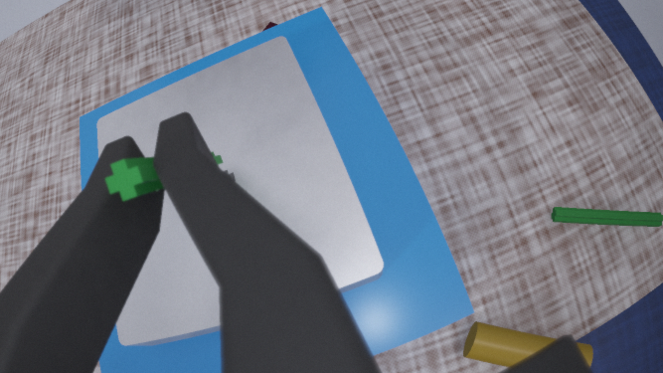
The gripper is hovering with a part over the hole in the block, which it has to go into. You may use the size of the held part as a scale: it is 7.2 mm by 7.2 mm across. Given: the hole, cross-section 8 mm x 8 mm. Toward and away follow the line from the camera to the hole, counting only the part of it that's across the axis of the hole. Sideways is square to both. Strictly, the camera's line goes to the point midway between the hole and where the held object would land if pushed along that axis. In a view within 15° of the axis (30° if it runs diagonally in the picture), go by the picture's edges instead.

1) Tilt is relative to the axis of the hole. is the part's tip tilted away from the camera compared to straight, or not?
yes
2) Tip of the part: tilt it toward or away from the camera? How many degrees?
Toward, 26°
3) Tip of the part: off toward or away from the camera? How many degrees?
Away, 26°
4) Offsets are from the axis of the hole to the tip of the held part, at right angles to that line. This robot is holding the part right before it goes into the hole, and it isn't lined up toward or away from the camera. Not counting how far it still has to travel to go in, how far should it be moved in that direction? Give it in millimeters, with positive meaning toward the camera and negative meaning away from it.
+4.4 mm
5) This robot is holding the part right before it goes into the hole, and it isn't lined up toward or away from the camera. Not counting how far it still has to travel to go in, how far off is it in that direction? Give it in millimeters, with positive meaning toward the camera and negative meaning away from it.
-4.4 mm
